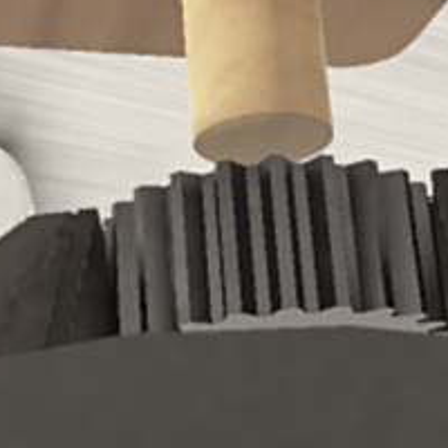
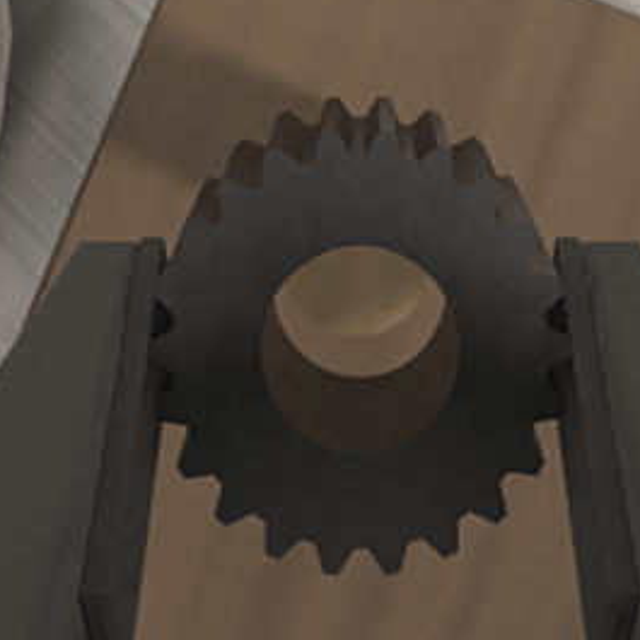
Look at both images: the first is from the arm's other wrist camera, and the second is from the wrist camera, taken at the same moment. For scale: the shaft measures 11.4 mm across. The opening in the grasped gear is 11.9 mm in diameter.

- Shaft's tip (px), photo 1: (263, 141)
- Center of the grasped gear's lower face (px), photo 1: (268, 216)
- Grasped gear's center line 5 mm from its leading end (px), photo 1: (273, 277)
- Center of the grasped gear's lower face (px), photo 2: (359, 285)
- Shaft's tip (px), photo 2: (357, 255)
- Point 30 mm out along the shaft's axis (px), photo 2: (356, 452)
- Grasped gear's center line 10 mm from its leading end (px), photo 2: (359, 343)
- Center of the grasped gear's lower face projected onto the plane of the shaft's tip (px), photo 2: (359, 255)
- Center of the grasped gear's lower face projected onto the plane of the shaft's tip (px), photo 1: (261, 141)
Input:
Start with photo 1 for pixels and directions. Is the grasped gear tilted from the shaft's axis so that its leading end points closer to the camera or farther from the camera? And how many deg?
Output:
0°
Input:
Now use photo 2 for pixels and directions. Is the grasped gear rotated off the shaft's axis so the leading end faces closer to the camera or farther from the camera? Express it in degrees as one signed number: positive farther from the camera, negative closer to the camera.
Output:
0
